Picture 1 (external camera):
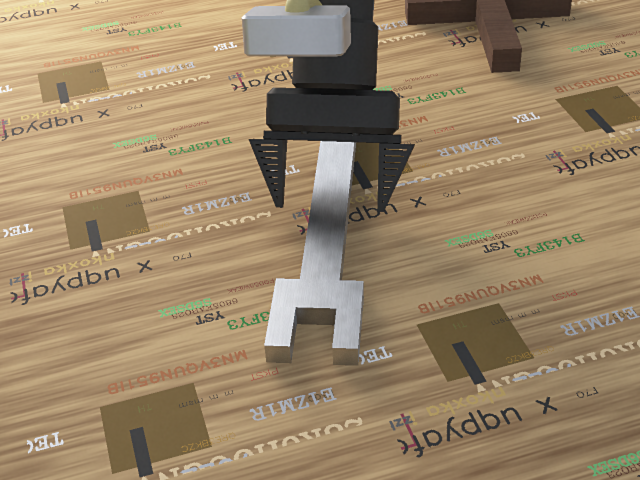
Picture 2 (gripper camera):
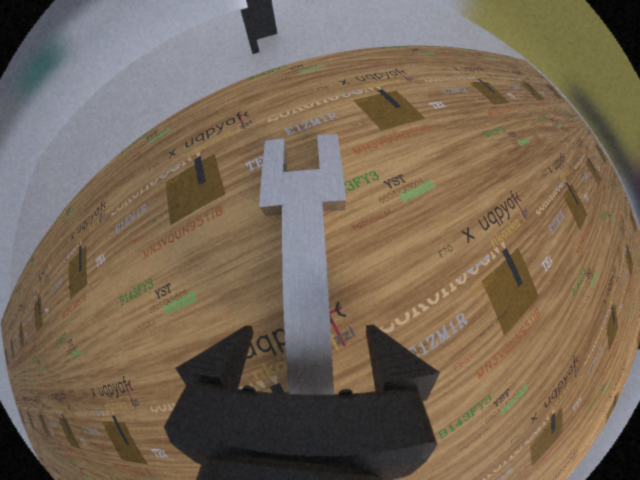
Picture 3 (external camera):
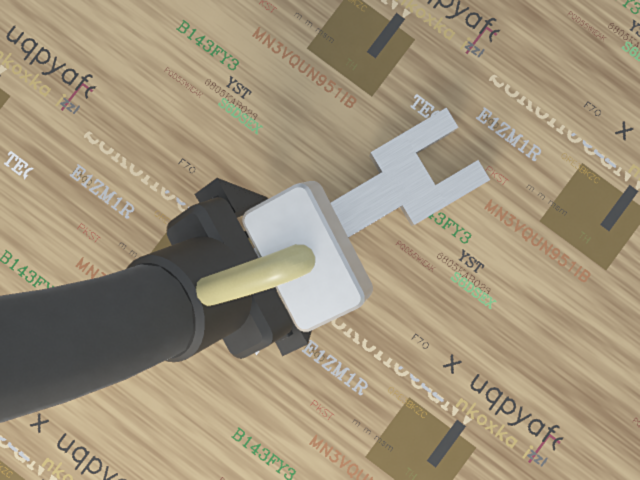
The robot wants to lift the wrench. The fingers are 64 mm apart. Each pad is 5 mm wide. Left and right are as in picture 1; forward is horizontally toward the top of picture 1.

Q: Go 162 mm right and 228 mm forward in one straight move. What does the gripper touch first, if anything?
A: The wrench
